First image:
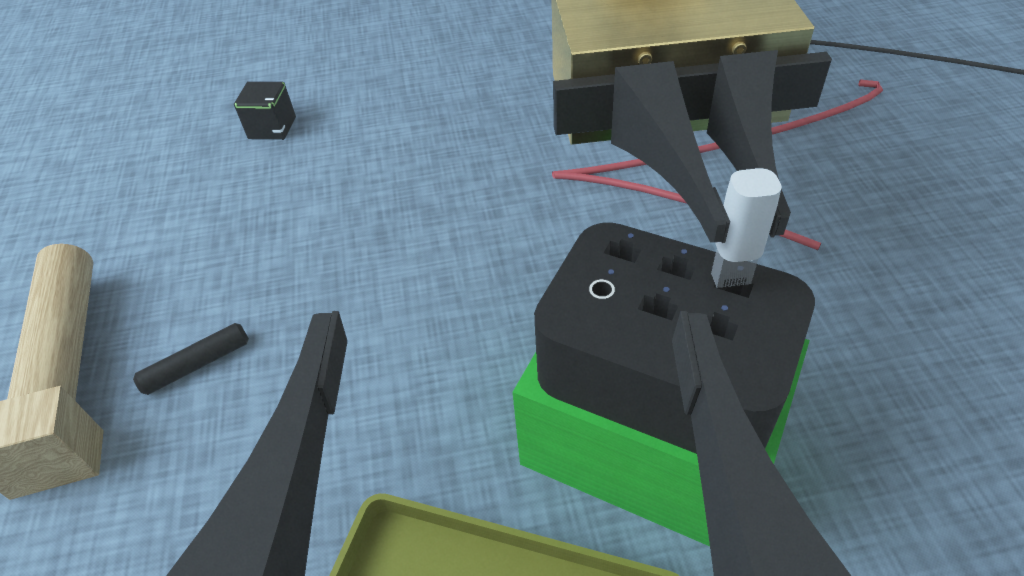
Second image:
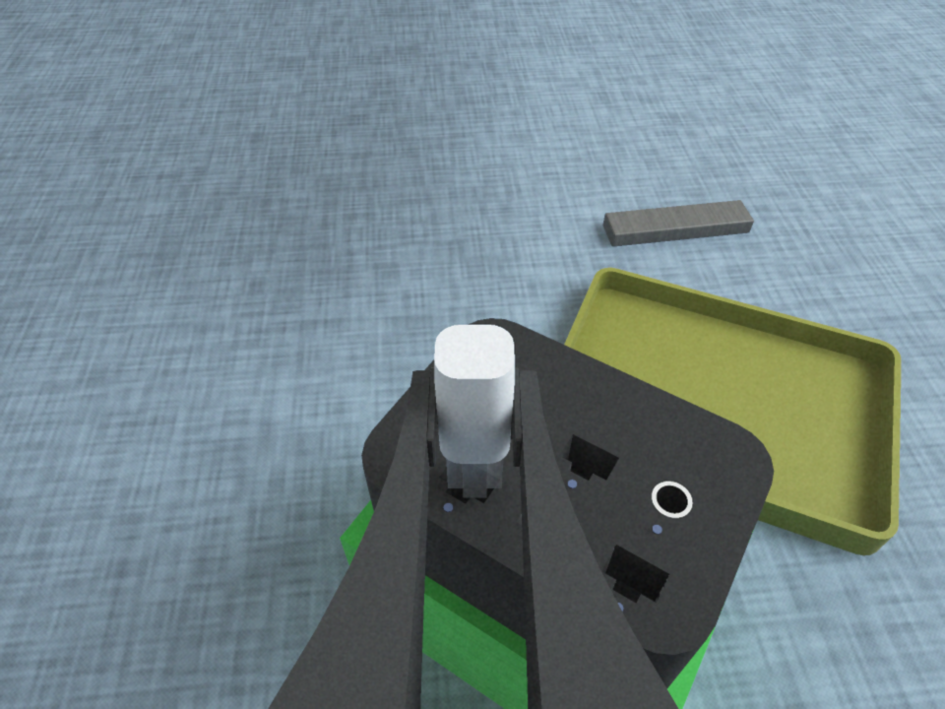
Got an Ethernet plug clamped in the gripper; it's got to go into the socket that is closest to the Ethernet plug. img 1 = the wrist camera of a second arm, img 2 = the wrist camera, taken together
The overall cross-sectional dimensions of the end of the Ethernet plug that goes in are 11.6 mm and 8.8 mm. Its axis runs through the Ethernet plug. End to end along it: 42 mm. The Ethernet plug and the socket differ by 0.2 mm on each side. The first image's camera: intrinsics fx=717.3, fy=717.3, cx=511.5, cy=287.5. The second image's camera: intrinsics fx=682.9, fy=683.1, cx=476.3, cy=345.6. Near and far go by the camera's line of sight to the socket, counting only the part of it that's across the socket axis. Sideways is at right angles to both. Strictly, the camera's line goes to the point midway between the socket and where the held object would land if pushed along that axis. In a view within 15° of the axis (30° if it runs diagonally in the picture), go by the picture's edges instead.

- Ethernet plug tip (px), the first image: [730, 279]
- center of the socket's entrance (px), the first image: [733, 285]
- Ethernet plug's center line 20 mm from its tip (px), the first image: [741, 237]
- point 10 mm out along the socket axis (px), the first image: [739, 265]
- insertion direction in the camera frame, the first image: [0.06, 0.66, 0.75]
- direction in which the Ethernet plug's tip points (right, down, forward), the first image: [0.06, 0.66, 0.75]
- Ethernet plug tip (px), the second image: [474, 475]
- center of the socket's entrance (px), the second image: [469, 478]
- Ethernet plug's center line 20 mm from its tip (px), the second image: [474, 424]
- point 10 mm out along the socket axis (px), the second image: [469, 455]
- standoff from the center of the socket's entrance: 2.7 mm
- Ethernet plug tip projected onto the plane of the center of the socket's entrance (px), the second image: [474, 481]
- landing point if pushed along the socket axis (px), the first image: [729, 284]
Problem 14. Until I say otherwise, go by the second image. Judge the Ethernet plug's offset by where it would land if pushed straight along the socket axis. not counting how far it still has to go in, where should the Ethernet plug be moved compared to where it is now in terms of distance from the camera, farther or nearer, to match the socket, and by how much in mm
farther, 0.8 mm
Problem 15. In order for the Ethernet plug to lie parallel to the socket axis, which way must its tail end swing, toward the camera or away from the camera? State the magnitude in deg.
0°
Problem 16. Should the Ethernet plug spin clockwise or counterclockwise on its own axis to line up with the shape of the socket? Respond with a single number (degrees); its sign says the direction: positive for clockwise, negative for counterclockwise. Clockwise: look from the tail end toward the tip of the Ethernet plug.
32
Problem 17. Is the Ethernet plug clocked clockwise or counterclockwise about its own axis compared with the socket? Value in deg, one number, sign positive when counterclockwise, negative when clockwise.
32
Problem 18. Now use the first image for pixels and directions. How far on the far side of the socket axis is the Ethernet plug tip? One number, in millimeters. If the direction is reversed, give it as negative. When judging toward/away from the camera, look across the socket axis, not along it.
0.1
